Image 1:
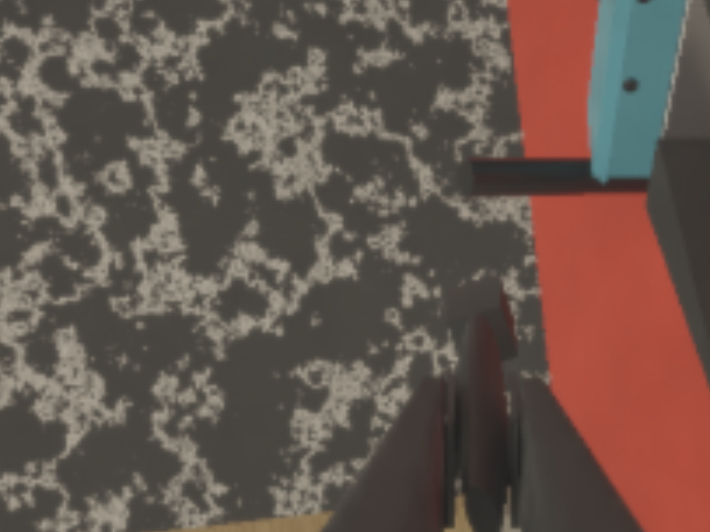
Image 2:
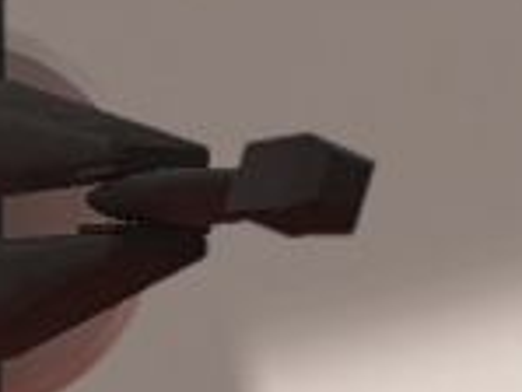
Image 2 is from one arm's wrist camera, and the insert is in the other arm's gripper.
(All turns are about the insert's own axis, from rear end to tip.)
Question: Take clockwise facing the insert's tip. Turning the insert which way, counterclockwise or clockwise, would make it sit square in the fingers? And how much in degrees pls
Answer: counterclockwise, 18.3 degrees

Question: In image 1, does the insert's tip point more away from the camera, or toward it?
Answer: away
